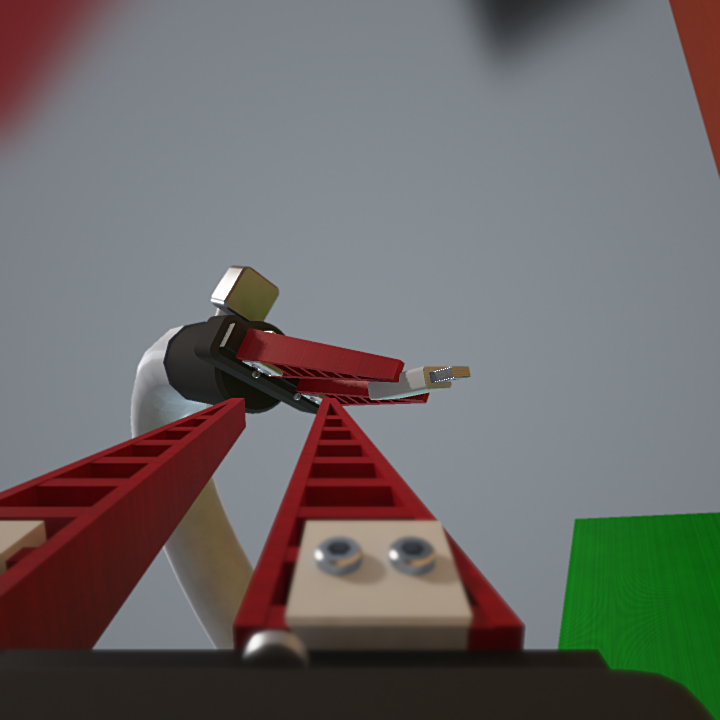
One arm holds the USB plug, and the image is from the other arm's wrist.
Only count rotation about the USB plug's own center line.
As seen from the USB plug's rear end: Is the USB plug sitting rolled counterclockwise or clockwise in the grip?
Clockwise
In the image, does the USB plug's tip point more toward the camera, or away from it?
Toward
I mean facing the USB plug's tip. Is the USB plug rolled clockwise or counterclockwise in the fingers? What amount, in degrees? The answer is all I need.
Counterclockwise, 25 degrees
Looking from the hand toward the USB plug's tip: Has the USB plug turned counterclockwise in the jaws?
No
